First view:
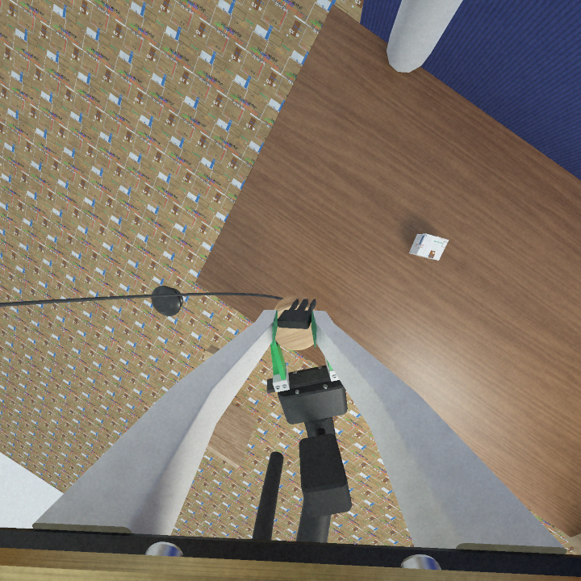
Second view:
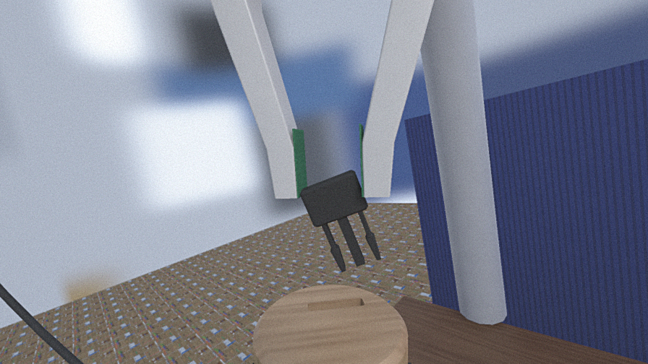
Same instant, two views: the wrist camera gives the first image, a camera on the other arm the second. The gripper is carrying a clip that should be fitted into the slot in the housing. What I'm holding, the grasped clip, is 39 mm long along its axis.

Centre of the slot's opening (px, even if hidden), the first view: (297, 319)
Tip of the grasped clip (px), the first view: (306, 301)
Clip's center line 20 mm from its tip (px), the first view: (299, 311)
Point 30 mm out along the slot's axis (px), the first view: (298, 334)
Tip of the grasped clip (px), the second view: (360, 263)
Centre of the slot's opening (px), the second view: (336, 304)
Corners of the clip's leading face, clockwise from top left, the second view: (341, 267), (379, 254), (381, 259), (341, 272)
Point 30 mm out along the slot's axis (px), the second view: (333, 223)
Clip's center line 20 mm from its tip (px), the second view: (343, 222)
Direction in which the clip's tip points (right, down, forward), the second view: [0.38, 0.91, 0.19]
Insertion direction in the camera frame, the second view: [0.03, 0.99, 0.11]
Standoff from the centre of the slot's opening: 7 mm
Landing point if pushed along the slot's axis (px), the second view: (361, 279)
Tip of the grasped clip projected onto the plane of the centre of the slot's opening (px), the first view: (305, 298)
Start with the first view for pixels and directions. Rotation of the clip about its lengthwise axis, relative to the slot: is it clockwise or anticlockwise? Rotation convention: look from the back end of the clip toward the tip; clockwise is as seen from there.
Clockwise
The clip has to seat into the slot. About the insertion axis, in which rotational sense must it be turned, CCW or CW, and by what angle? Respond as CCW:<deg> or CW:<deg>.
CCW:12
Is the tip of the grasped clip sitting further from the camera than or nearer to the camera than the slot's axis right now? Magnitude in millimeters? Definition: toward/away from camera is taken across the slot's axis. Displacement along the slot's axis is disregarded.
19 mm nearer
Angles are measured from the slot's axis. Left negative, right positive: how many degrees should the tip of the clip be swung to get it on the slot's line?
-20°
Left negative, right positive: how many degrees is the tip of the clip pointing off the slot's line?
20°
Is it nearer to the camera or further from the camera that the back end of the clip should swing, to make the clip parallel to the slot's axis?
Nearer
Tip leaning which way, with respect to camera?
Toward the camera.
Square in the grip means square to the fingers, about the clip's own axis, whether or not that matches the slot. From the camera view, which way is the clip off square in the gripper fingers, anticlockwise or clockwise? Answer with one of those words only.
anticlockwise
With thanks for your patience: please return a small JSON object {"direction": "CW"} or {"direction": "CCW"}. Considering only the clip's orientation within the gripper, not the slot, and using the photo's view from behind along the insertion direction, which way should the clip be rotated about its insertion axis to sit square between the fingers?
{"direction": "CW"}
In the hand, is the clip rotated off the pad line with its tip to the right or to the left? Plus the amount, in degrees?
18 degrees right
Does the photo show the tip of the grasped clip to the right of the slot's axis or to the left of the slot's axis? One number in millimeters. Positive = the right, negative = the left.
11
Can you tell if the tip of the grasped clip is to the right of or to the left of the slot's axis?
Right
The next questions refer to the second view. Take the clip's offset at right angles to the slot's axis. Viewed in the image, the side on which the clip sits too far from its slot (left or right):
Right
